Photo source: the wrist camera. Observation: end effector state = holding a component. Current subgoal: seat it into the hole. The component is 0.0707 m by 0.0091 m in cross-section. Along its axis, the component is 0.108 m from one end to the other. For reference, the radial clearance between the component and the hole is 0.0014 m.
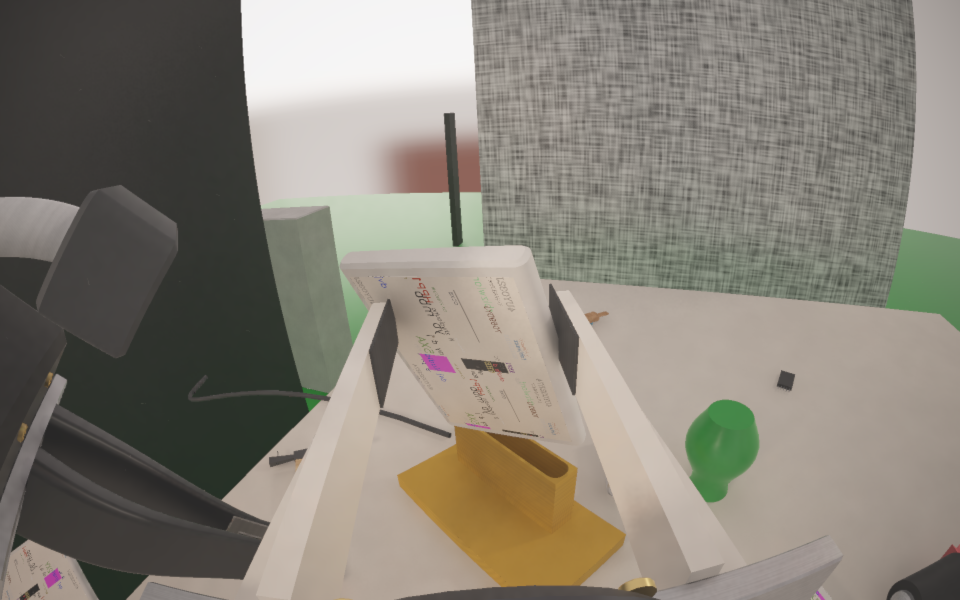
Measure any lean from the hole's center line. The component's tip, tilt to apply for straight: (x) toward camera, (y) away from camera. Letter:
x

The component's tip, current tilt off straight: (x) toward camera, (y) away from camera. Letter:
y

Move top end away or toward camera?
away

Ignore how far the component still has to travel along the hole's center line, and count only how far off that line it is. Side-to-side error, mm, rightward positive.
1.8 mm

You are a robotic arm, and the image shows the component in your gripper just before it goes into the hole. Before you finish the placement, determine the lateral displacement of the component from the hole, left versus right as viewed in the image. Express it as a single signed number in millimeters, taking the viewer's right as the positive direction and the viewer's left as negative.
+1.8 mm

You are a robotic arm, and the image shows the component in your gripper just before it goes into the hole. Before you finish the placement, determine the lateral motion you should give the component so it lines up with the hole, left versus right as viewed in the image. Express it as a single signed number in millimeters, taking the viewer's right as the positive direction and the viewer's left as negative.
-1.8 mm

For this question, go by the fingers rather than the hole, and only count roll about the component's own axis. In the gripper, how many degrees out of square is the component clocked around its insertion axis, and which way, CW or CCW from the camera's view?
25° CW

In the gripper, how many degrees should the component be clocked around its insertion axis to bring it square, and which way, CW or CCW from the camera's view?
25° CCW

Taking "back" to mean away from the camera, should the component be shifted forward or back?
back

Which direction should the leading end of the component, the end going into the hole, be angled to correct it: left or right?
left

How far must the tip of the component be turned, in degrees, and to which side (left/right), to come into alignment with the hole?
15 degrees, left

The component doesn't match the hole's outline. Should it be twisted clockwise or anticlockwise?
clockwise

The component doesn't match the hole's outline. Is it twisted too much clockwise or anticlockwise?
anticlockwise
